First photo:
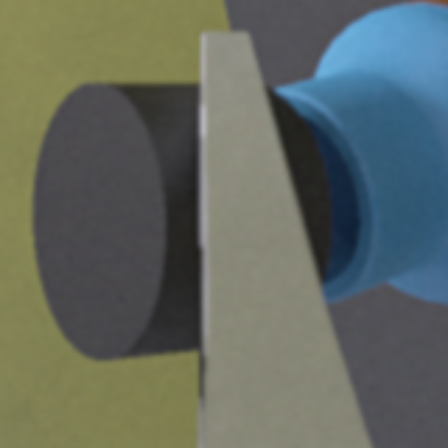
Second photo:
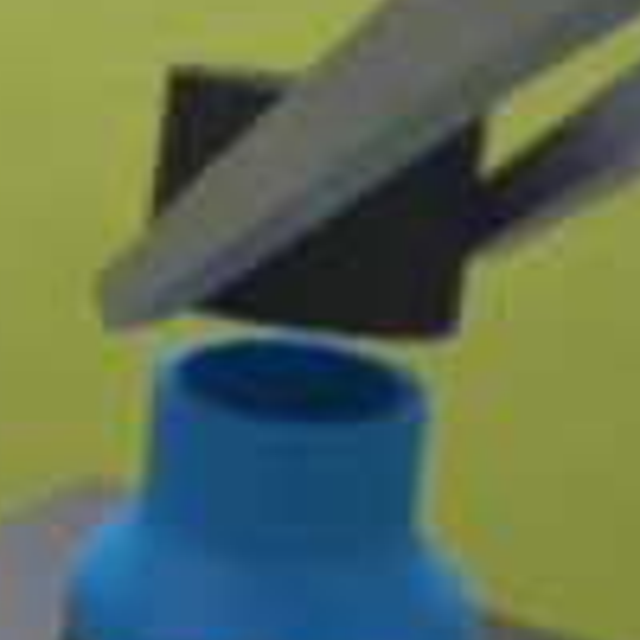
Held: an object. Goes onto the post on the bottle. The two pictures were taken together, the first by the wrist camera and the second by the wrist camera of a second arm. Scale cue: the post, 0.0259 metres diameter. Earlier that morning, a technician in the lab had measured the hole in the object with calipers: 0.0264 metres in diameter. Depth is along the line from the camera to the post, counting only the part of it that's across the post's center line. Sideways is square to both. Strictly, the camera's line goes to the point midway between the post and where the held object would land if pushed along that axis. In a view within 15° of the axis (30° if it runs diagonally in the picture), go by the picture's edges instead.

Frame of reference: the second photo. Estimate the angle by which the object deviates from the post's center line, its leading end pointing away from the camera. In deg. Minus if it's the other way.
-13

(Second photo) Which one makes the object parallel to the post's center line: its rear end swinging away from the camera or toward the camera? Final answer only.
Toward

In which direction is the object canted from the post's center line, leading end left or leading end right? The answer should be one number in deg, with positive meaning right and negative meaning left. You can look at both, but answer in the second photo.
-2

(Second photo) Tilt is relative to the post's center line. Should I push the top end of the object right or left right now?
Left

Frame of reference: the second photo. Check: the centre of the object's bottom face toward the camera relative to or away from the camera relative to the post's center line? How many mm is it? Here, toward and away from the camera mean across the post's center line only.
0 mm
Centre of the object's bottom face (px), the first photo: [253, 211]
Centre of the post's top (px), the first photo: [295, 196]
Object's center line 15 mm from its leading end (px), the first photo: [142, 216]
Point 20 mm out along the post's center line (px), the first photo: [163, 241]
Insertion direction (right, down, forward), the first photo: [0.78, -0.13, 0.61]
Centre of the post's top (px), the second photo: [290, 378]
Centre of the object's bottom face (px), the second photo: [296, 312]
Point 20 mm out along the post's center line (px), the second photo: [310, 176]
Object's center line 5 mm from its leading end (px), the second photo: [304, 259]
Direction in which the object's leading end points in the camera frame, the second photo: [-0.11, 0.98, 0.15]
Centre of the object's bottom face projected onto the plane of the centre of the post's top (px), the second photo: [289, 378]
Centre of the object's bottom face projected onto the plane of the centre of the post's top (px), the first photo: [295, 197]

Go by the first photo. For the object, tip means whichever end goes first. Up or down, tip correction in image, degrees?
Up 13°

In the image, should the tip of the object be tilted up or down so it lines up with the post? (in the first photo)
up

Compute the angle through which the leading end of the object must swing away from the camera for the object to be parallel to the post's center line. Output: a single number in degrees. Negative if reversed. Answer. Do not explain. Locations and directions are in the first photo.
2

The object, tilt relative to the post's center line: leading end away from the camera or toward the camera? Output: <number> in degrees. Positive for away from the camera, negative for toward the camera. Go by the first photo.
-2

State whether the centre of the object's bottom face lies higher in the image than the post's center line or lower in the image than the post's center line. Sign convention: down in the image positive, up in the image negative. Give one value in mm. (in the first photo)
0
